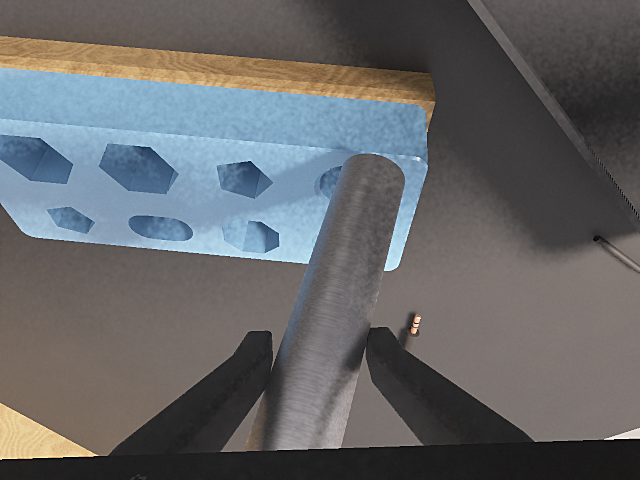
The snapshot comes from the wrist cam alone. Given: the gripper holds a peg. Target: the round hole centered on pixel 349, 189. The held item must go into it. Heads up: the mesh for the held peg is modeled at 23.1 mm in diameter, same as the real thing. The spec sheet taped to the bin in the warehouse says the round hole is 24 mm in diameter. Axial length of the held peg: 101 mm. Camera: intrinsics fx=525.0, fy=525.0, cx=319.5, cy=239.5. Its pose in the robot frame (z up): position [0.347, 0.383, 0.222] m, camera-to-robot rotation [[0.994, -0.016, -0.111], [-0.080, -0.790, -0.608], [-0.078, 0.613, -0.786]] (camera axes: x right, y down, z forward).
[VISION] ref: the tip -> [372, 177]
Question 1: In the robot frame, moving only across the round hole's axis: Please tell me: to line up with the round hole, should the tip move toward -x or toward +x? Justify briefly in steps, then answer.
Move to the right ≈ -8.5 mm, along [1.00, -0.09, 0.02]
Move further from the camera ≈ 18.9 mm, along [-0.08, -0.95, -0.31]
x: -8.5 × 1.0 + 18.9 × -0.08 = -10.0 mm
Answer: -x
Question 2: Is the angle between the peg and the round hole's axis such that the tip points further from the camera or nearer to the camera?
Further
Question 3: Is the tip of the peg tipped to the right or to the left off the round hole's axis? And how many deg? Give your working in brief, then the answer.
Tip at [372, 177]
50 mm back along its center line: [337, 297]
If it were straight, that would be at [366, 304]
The difference has a component of 29.6 px to the left
At about 3.35 px/mm, that's 29.6 / 3.35 = 8.8 mm
Its rear end leans asin(8.8 / 50) = 10° that way, so its tip points to the right
Answer: 10° right
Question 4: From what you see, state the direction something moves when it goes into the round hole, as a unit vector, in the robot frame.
[0.04, 0.31, -0.95]
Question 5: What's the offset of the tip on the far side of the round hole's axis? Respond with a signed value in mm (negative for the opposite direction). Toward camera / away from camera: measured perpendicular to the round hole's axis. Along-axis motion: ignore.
-18.9
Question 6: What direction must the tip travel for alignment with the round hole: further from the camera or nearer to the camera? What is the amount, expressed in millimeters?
18.9 mm further
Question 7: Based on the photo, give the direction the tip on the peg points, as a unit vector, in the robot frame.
[0.22, 0.26, -0.94]
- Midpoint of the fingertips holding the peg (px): [318, 345]
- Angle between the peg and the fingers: 47°
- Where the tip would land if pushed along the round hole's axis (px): [373, 157]
